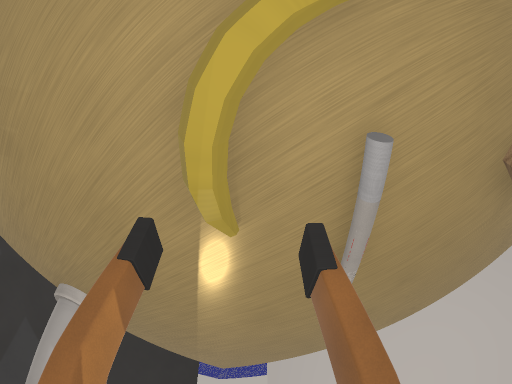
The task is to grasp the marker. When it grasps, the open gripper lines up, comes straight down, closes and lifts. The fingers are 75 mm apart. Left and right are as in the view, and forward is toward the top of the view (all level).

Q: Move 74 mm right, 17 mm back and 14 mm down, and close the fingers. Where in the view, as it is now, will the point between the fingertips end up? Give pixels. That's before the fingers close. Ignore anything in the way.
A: [350, 239]

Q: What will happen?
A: The fingers miss it, and close on air.
